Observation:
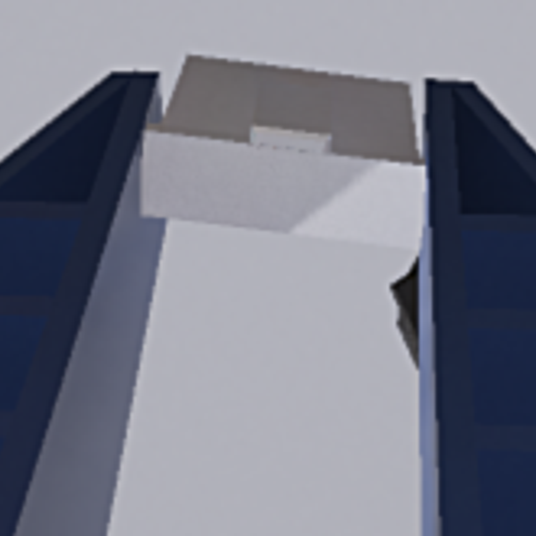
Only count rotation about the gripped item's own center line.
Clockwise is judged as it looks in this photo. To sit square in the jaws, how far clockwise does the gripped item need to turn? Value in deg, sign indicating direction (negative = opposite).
-6
